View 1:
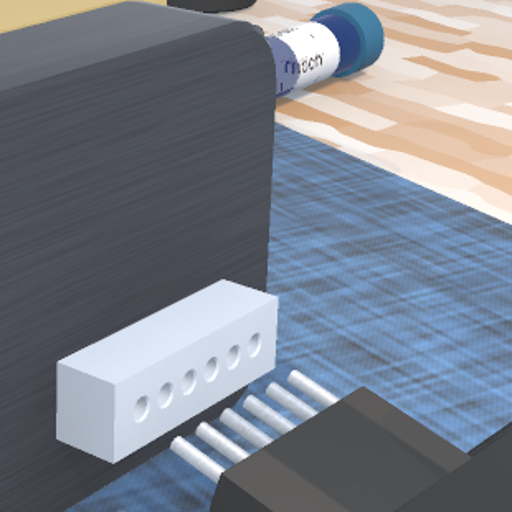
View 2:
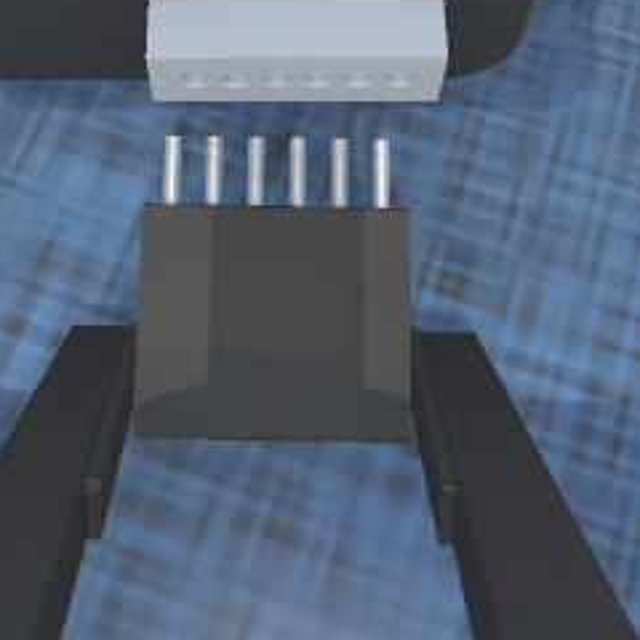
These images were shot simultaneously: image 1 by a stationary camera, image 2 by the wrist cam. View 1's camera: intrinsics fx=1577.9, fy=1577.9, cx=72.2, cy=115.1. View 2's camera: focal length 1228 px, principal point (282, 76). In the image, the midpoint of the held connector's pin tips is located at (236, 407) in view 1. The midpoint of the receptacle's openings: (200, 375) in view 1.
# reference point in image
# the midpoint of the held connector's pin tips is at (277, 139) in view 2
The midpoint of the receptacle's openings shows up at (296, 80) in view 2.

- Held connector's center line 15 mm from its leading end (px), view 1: (329, 473)
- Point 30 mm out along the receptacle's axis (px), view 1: (400, 449)
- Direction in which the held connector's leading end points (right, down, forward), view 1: [-0.72, -0.45, 0.54]
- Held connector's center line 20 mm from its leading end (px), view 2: (274, 305)
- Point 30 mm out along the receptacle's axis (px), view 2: (299, 313)
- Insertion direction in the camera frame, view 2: [-0.01, -0.87, 0.49]
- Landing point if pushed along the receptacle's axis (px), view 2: (277, 85)
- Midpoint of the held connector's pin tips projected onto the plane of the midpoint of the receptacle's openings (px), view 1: (189, 390)
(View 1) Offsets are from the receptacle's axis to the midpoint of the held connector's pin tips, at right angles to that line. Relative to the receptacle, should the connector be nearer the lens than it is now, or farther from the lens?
Farther
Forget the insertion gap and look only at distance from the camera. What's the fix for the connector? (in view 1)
Move it away from the camera.
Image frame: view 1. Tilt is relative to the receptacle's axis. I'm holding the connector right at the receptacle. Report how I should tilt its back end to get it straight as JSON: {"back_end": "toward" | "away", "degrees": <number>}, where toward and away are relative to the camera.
{"back_end": "toward", "degrees": 7}
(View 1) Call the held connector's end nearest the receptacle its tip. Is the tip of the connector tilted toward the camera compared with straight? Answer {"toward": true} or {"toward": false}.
{"toward": true}
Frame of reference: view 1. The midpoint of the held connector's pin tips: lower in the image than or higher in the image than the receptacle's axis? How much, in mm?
2.3 mm lower
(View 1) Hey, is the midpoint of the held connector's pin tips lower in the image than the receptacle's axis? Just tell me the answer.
Yes
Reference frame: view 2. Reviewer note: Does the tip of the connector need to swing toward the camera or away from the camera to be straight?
The tip needs to swing 15° away from the camera.
